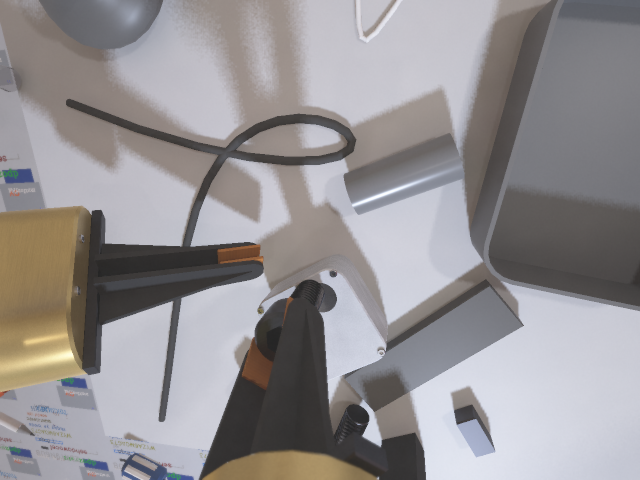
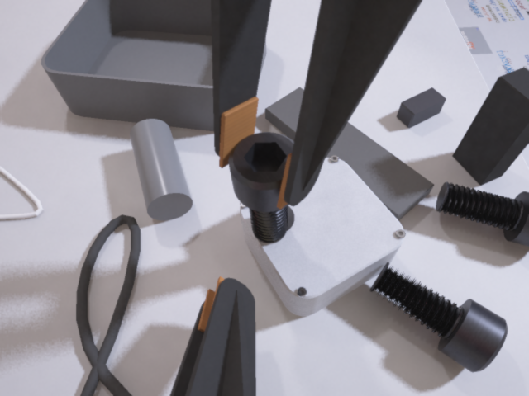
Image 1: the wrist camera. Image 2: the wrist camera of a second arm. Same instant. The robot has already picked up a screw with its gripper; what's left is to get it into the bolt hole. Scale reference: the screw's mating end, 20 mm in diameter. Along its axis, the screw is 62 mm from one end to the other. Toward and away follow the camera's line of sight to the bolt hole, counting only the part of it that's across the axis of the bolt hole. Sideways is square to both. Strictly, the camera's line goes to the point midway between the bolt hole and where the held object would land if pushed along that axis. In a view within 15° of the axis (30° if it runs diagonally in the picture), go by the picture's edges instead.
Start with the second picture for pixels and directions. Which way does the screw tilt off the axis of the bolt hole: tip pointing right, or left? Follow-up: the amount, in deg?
0.0°
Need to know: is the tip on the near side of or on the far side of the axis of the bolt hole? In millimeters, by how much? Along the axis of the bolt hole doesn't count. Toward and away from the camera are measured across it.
near side, 7 mm
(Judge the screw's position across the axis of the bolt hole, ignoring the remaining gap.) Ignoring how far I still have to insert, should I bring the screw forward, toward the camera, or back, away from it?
I should bring it back.
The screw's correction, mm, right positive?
4 mm
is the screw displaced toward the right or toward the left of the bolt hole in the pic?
toward the left
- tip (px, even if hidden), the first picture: (310, 292)
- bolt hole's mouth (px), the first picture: (321, 297)
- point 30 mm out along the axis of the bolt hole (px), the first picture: (310, 318)
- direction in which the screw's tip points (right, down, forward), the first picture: [0.22, -0.26, 0.94]
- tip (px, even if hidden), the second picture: (269, 228)
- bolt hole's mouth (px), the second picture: (275, 217)
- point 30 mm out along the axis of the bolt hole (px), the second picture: (274, 187)
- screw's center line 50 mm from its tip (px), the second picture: (266, 174)
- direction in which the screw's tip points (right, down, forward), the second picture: [0.04, 0.54, 0.84]
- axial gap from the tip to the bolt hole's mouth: 0 mm
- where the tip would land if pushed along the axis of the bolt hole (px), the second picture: (269, 228)
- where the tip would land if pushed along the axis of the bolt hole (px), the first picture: (310, 292)
